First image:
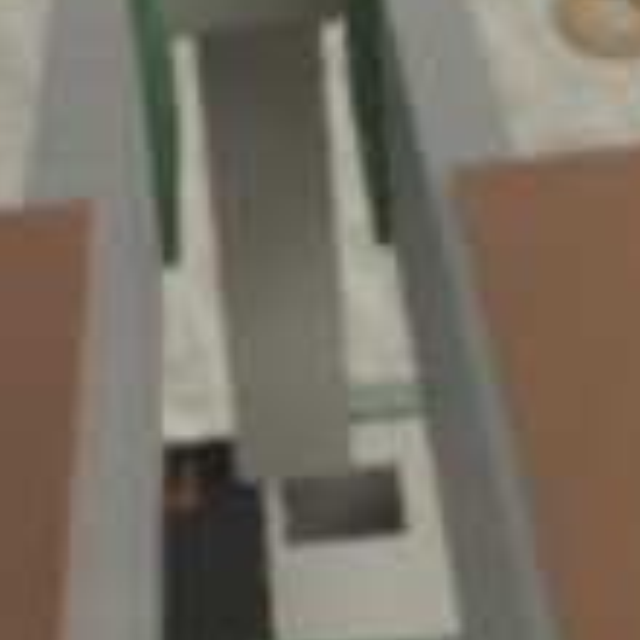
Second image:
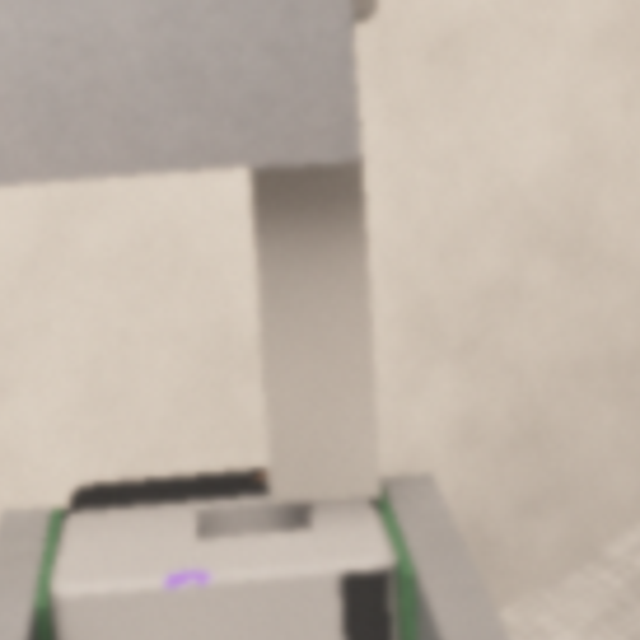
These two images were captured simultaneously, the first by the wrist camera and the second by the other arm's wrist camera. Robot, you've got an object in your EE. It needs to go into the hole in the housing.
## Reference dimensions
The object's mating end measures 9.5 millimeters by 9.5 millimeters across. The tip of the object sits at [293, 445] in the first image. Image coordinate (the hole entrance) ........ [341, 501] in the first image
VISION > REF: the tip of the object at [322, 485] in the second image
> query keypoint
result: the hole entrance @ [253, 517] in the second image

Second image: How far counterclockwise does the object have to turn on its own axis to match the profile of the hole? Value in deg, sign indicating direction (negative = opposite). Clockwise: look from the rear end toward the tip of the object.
0
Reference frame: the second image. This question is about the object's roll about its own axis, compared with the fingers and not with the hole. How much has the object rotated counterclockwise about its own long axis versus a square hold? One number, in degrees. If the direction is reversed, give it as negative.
0
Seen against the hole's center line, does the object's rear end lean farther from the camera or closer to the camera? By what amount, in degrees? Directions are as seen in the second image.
1° farther
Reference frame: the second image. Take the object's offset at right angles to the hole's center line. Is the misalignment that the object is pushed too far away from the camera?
Yes
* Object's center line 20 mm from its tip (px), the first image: [276, 239]
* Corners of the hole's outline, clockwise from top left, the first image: [277, 470], [395, 459], [407, 533], [283, 544]
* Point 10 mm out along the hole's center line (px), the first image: [335, 402]
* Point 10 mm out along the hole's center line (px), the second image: [244, 406]
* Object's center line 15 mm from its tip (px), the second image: [313, 320]
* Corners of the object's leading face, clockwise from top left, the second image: [267, 475], [369, 468], [380, 496], [272, 503]
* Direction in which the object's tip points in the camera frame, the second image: [0.09, 0.96, 0.26]
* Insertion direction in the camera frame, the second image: [0.11, 0.96, 0.27]
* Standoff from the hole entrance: 1.3 mm
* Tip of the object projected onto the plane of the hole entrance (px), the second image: [323, 499]
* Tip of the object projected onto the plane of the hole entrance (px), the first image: [294, 457]
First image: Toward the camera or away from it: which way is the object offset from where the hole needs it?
Away
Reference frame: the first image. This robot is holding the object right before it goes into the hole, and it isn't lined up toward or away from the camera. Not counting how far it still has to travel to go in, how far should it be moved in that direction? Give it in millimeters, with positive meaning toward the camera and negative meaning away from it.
+6.4 mm
